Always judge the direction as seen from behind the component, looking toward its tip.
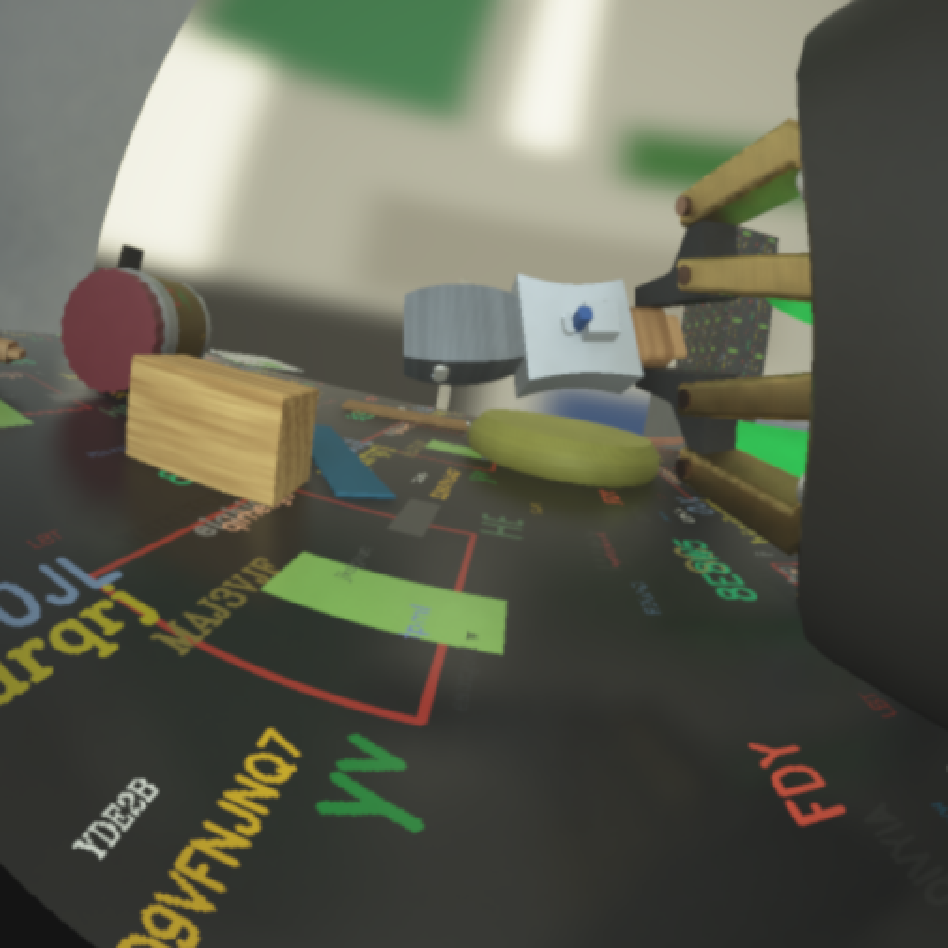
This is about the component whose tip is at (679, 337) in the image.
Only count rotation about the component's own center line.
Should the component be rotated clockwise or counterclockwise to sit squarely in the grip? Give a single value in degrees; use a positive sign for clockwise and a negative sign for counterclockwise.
25
